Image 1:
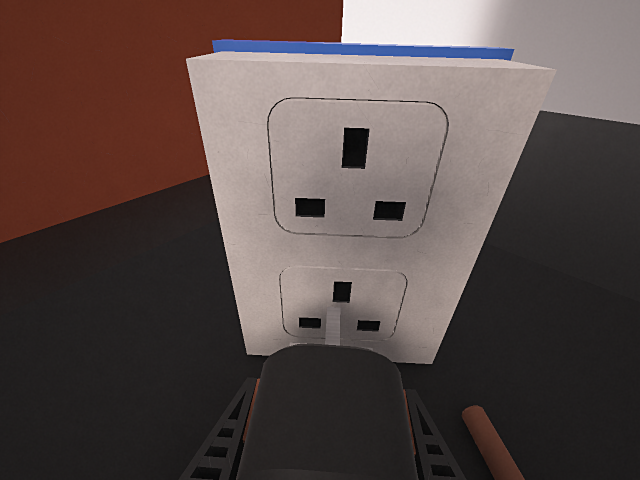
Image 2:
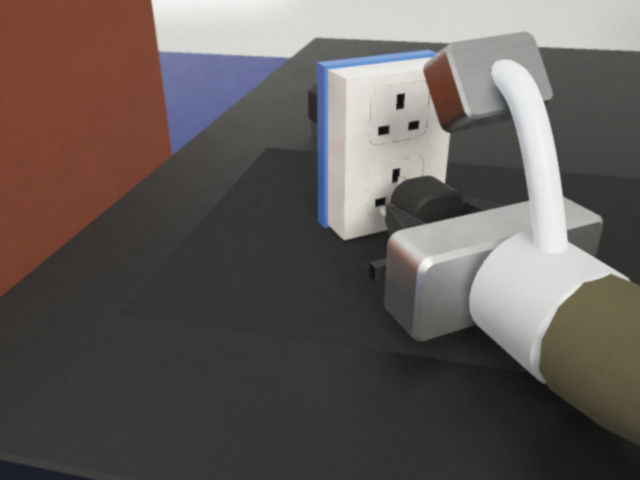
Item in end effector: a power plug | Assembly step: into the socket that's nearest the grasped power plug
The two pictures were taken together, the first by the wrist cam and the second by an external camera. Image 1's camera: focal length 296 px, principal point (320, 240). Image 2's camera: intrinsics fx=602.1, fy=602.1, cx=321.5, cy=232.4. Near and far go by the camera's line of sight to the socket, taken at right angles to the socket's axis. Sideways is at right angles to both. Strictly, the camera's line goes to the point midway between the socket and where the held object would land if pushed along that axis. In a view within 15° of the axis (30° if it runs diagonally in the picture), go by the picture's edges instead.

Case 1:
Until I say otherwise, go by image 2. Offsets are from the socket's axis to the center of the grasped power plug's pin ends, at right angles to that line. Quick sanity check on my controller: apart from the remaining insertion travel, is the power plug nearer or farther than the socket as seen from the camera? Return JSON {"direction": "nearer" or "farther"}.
{"direction": "nearer"}

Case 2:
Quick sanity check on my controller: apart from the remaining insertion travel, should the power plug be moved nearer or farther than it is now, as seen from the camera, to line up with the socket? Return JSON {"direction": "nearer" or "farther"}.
{"direction": "farther"}

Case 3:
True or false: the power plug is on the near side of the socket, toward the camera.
True

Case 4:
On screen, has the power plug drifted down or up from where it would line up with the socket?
Down

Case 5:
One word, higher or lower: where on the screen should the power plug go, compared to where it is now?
higher
